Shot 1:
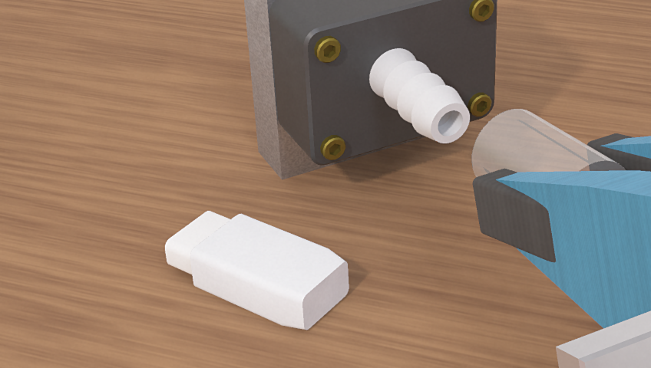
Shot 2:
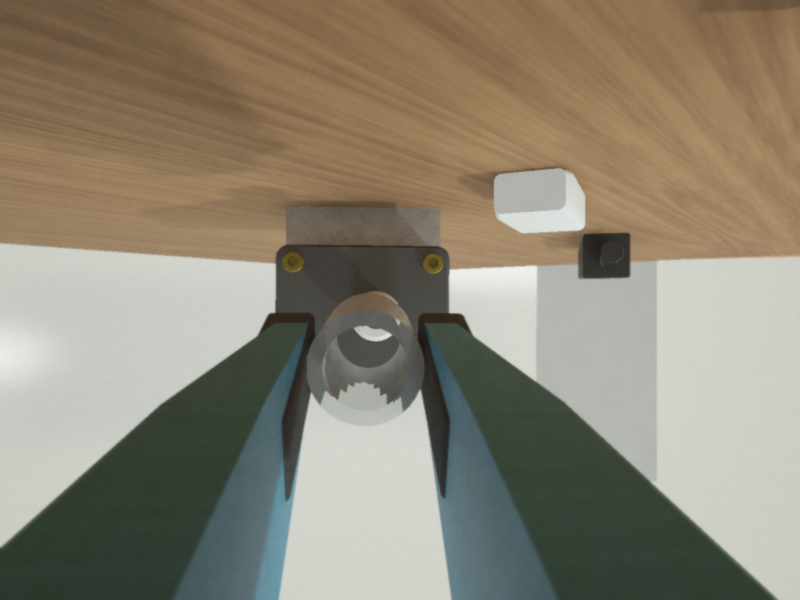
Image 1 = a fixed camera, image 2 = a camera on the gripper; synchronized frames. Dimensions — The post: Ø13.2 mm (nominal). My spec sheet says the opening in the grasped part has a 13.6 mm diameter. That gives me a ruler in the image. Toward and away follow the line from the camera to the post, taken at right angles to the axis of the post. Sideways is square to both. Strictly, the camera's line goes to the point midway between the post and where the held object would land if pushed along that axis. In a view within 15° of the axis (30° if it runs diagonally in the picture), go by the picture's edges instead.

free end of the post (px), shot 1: (450, 123)
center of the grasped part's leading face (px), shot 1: (507, 149)
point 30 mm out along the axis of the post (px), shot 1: (522, 186)
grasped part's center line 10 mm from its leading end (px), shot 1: (534, 166)
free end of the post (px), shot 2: (376, 316)
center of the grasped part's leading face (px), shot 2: (368, 336)
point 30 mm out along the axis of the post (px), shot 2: (379, 320)
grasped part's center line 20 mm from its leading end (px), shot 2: (366, 355)
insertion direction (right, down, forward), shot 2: [-0.06, 0.01, 1.00]
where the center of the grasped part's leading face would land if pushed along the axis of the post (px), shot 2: (368, 331)
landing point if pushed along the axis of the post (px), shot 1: (458, 106)
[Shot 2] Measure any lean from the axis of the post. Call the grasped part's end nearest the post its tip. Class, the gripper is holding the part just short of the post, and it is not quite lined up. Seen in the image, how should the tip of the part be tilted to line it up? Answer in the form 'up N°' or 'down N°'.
down 6.2°
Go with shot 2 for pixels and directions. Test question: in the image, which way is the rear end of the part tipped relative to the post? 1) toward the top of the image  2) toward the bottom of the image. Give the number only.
2
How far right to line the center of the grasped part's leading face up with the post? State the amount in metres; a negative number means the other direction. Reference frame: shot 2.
0.0020
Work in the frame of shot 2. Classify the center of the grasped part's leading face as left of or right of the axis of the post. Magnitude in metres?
0.0020 m left
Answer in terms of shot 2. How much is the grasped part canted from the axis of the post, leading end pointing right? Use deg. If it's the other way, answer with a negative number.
1.2
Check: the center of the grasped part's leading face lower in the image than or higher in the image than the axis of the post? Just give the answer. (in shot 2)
lower
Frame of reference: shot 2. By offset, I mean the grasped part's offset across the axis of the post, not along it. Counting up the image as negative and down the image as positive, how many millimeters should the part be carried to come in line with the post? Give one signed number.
-3.8 mm
